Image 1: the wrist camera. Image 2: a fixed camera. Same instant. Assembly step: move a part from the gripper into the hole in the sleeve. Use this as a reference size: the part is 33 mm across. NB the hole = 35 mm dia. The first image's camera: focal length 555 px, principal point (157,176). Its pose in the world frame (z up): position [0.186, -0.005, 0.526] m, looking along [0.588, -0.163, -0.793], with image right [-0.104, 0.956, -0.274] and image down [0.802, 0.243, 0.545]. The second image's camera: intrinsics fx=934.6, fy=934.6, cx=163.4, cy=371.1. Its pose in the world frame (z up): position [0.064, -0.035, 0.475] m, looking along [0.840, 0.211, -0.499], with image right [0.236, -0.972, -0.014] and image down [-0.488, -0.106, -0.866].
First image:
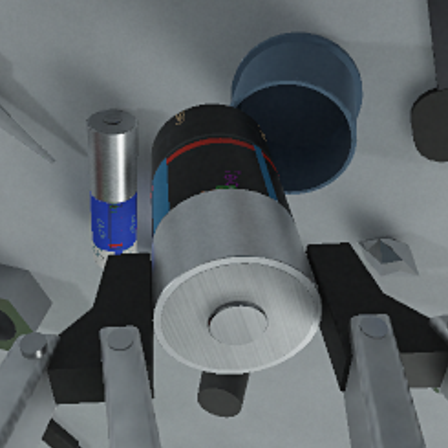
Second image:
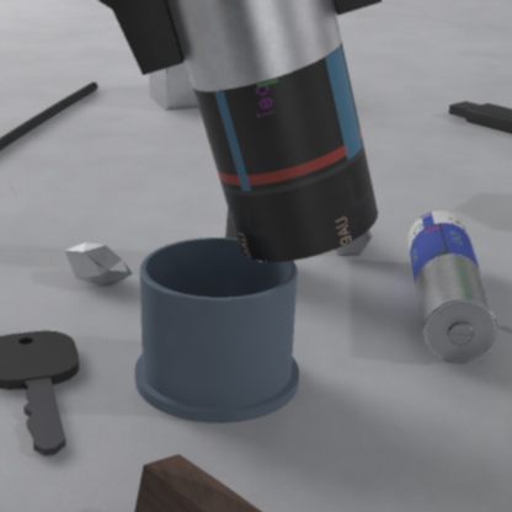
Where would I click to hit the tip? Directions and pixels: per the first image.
(208,155)
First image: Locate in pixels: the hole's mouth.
(286,140)
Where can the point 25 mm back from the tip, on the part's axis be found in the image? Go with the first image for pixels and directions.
(217,208)
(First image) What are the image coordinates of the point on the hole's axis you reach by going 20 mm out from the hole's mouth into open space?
(280,179)
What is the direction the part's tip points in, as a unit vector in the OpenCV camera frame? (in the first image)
[-0.01, -0.55, 0.83]
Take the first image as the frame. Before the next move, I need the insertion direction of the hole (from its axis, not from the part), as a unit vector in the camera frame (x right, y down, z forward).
[0.27, -0.54, 0.79]
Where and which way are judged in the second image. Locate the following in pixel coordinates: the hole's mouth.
(218,266)
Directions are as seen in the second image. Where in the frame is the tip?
(308,230)
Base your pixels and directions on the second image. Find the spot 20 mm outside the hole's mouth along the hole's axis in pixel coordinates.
(219,185)
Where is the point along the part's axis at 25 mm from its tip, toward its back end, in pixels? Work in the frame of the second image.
(282,128)
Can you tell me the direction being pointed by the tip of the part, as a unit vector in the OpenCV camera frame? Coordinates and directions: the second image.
[0.30, 0.84, 0.46]
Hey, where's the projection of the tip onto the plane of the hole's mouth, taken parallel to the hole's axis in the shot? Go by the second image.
(305,264)
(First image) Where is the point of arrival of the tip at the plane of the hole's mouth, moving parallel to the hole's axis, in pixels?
(214,140)
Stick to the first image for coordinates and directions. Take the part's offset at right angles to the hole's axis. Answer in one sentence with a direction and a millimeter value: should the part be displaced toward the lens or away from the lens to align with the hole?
It should be displaced 6 mm toward the lens.
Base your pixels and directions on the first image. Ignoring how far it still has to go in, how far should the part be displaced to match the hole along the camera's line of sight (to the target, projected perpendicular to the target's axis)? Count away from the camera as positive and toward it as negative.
-6 mm
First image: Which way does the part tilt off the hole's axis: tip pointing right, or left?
left
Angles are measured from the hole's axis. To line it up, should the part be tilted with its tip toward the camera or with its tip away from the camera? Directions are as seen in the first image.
Tilt it 3° with its tip toward the camera.
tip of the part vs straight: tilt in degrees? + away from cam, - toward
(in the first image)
+3°
